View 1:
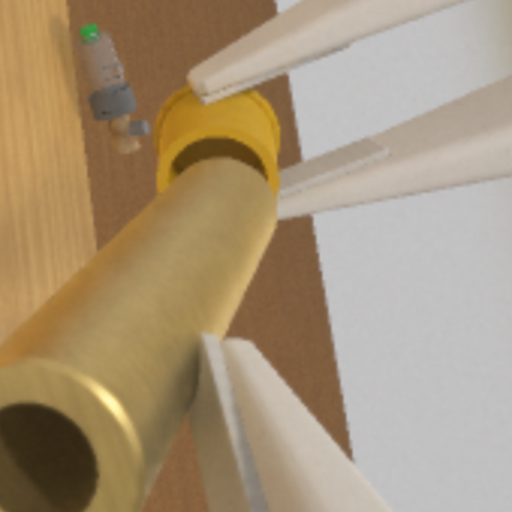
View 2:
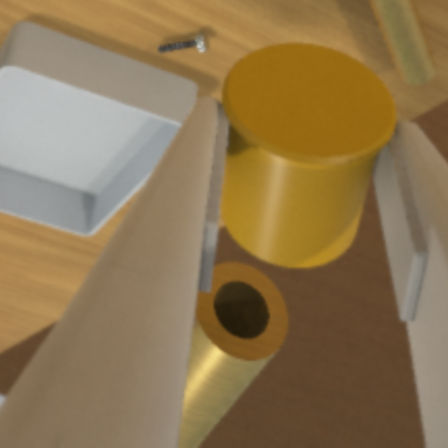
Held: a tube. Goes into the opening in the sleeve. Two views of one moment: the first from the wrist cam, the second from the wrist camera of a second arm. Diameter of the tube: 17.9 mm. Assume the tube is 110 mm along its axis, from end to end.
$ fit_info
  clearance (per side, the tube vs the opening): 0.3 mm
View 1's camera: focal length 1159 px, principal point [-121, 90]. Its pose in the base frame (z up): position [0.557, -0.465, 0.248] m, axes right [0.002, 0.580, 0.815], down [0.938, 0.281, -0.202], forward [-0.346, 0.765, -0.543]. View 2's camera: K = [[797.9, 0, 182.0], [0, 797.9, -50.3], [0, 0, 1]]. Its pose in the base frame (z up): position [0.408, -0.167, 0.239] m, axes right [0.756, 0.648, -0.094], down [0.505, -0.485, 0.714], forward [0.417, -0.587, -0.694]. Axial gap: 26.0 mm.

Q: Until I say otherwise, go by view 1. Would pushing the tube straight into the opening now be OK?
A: Not yet. Tilt the tube's back end 8.1° right and 13.1° away from the camera, pivoting on its tip. Move the tube 1 mm left and 6 mm away from the camera. Then slide it straight in.
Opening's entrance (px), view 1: [217, 181]
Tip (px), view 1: [221, 210]
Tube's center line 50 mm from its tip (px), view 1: [168, 283]
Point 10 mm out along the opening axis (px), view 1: [218, 202]
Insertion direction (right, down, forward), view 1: [0.25, -0.32, 0.91]
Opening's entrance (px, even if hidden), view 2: [288, 207]
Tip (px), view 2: [241, 309]
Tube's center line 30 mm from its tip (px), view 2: [191, 379]
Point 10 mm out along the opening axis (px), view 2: [281, 246]
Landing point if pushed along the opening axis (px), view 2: [256, 214]
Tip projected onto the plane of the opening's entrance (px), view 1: [219, 153]
